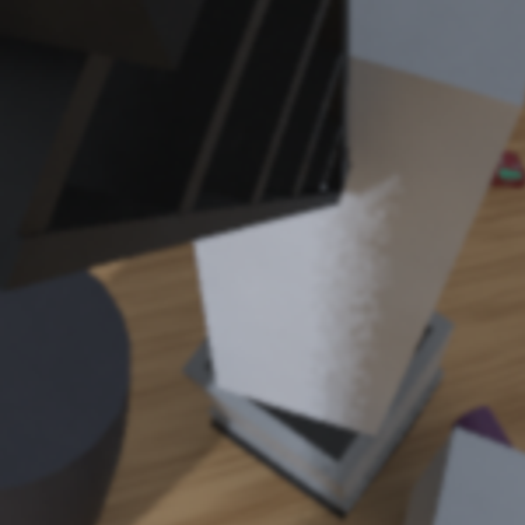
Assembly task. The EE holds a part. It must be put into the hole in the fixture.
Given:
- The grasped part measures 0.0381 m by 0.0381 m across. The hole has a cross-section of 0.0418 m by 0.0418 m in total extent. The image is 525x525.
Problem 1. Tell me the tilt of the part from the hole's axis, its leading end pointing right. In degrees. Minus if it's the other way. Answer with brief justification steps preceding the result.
Leading end at (320, 337)
50 mm back along its center line: (334, 246)
If it were straight, that would be at (309, 274)
The difference has a component of 25.4 px right
At about 5.37 px/mm, that's 25.4 / 5.37 = 4.7 mm
Its tail end leans asin(4.7 / 50) = 5° that way, so its leading end points left
So: -5

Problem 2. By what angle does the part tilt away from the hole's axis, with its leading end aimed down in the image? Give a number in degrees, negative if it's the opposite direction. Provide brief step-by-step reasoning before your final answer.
Leading end at (320, 337)
50 mm back along its center line: (334, 246)
If it were straight, that would be at (309, 274)
The difference has a component of 28.2 px up in the image
At about 5.11 px/mm, that's 28.2 / 5.11 = 5.5 mm
Its tail end leans asin(5.5 / 50) = 6° that way, so its leading end points down in the image
So: 6

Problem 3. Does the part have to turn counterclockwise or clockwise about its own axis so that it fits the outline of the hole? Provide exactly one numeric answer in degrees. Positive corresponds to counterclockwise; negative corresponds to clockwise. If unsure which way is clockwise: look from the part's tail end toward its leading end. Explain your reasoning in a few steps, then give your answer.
Across its leading end, its midline runs from (243, 314) to (397, 361)
Matched to the hole, that would run from (255, 293) to (386, 383)
So it's rolled about 19° counterclockwise
So: -19
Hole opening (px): (318, 347)
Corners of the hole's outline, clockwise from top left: (300, 238), (433, 328), (337, 463), (202, 367)
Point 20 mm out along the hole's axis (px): (314, 328)
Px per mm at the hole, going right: 4.0
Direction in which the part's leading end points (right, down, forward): [-0.08, 0.40, 0.91]
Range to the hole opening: 23.6 cm

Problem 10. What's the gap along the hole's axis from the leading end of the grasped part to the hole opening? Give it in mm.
Can't tell exactly when looking along the axis: probably 9 to 34 mm. A side view would help.
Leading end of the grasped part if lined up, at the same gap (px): (315, 334)
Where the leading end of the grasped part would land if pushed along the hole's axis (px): (322, 351)
